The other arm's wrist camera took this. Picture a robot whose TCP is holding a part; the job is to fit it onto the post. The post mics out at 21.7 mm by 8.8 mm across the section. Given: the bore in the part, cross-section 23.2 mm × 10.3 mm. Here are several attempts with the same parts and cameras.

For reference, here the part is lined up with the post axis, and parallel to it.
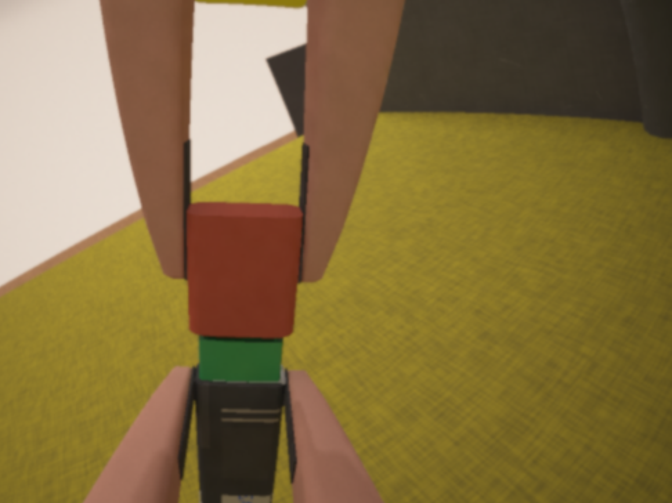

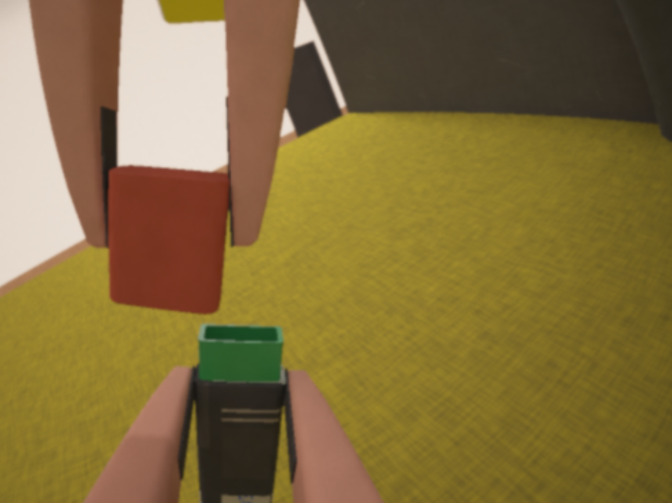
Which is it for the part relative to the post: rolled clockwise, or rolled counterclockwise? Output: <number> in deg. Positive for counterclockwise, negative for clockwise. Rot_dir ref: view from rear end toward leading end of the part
-2

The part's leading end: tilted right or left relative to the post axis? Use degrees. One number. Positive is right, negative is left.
-4

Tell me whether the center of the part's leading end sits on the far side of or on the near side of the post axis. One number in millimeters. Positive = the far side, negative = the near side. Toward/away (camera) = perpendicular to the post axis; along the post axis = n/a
-2.7

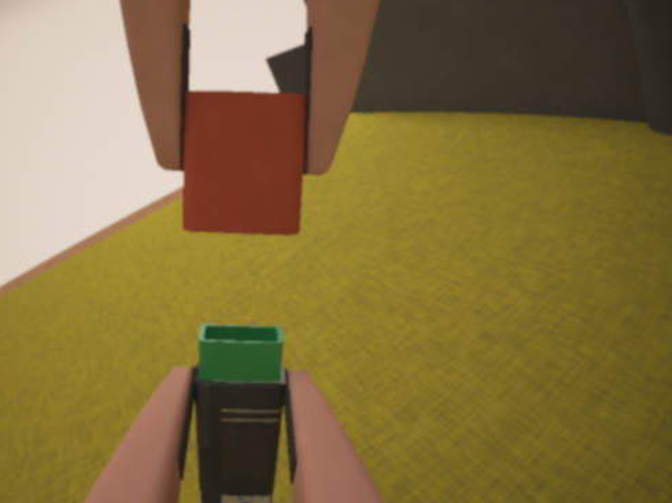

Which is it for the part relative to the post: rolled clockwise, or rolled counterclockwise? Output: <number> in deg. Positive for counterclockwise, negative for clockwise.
0

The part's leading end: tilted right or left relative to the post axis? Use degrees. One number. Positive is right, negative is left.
0

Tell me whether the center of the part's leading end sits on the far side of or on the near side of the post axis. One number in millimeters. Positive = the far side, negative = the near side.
-2.3

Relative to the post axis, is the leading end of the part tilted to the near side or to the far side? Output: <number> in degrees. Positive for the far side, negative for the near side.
-6

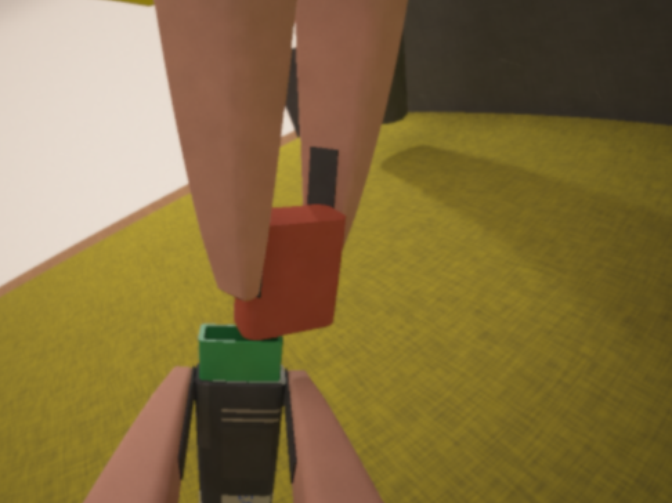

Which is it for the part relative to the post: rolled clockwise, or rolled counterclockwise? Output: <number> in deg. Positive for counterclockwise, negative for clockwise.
19

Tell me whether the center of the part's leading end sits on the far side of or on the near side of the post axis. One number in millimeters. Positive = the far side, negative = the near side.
6.3

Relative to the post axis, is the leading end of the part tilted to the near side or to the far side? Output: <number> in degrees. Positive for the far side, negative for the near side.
3

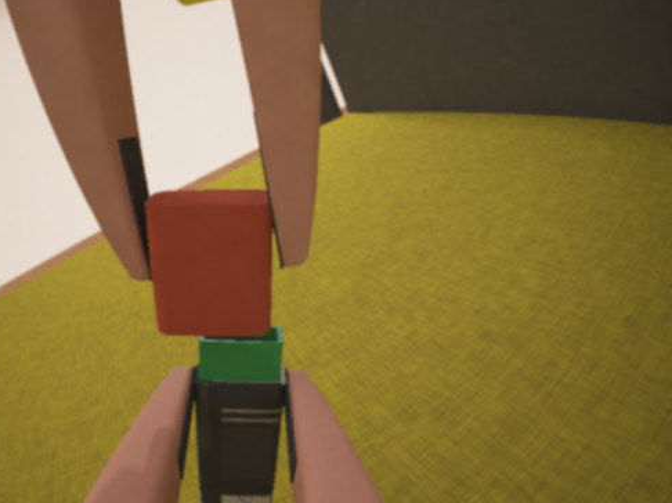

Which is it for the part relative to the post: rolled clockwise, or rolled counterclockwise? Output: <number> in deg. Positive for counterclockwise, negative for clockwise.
1

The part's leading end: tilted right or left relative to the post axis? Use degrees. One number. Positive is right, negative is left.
2

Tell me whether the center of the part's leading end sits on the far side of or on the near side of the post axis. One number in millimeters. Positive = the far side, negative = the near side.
-7.1

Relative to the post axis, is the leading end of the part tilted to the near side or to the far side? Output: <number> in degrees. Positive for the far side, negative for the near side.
2

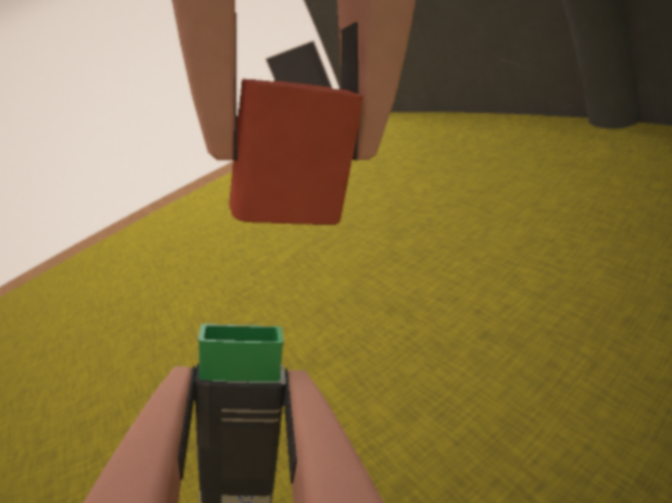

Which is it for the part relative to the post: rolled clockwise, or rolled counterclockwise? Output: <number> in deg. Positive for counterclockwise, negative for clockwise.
9

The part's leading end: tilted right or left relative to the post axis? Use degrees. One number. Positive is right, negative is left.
-5

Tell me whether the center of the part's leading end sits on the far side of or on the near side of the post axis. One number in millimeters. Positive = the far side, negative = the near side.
3.0

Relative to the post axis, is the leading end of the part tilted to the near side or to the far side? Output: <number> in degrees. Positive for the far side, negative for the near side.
8
